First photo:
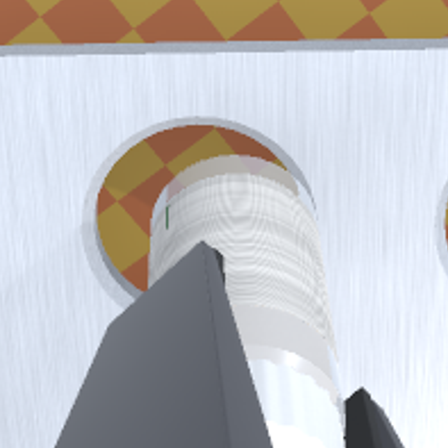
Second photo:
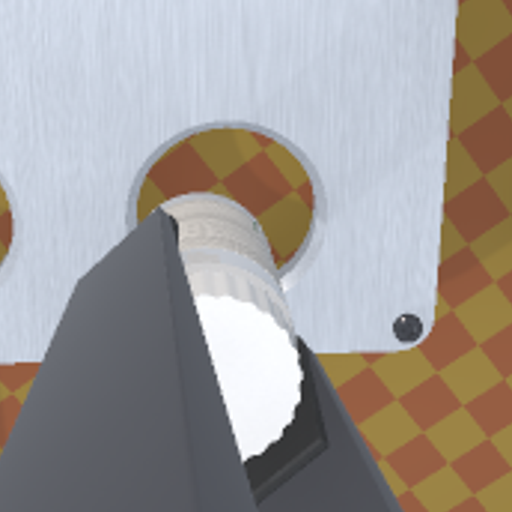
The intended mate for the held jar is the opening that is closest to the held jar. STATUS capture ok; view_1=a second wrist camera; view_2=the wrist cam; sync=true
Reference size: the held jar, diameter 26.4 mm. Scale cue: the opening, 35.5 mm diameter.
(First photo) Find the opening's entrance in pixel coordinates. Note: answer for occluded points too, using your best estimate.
[199, 230]

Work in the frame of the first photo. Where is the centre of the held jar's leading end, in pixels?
[233, 222]

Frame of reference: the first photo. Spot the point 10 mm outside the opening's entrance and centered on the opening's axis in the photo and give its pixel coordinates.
[199, 253]

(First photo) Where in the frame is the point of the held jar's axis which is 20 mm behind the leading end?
[237, 291]

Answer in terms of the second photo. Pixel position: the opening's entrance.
[227, 219]

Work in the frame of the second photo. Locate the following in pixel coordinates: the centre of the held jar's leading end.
[200, 259]

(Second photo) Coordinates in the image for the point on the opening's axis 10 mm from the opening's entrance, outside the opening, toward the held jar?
[230, 239]

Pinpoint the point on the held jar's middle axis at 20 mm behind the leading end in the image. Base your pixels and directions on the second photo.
[202, 289]

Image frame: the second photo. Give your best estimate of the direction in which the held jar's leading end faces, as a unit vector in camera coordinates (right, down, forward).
[-0.05, -0.26, 0.96]

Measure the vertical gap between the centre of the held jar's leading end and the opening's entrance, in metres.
0.0084 m

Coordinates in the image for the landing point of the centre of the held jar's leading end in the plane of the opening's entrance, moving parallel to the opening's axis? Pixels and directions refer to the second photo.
[198, 242]

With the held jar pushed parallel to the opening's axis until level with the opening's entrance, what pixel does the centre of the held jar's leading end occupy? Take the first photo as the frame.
[233, 203]

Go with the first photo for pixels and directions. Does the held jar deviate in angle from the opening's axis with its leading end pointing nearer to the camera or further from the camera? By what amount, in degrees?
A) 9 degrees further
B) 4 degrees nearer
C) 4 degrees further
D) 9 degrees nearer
D

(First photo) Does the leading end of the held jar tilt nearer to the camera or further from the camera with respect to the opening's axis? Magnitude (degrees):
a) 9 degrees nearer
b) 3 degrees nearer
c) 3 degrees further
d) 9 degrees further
a

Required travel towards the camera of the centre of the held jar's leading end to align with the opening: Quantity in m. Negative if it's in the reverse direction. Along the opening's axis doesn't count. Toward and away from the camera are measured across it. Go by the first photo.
-0.0047

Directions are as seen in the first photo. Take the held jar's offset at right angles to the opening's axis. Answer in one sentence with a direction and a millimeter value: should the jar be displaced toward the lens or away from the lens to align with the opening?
It should be displaced 4.7 mm away from the lens.

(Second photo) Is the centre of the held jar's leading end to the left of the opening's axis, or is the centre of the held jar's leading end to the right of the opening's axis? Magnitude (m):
Left, 0.0060 m
